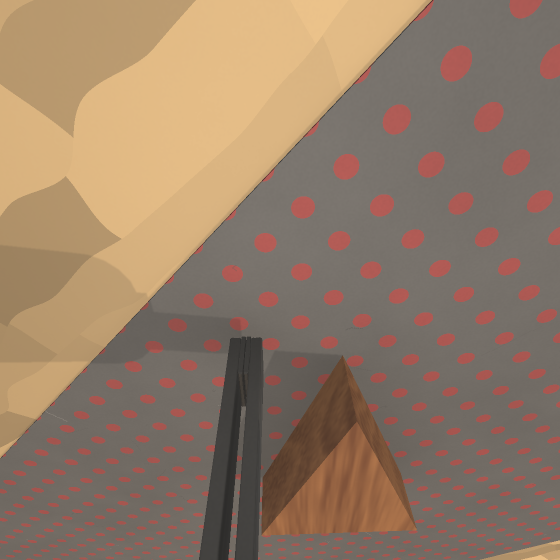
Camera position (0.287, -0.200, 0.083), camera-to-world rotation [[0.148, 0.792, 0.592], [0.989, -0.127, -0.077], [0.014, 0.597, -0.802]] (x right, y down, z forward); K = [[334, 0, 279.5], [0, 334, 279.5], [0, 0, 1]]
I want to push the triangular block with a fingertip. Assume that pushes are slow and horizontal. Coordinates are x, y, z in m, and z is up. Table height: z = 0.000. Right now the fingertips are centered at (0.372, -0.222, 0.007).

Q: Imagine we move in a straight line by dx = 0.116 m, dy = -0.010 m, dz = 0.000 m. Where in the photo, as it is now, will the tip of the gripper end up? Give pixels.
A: (274, 495)

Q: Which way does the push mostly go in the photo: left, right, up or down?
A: down

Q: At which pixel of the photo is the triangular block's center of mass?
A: (338, 473)

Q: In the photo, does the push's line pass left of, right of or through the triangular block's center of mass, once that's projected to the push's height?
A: Left of it

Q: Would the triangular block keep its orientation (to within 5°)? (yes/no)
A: no
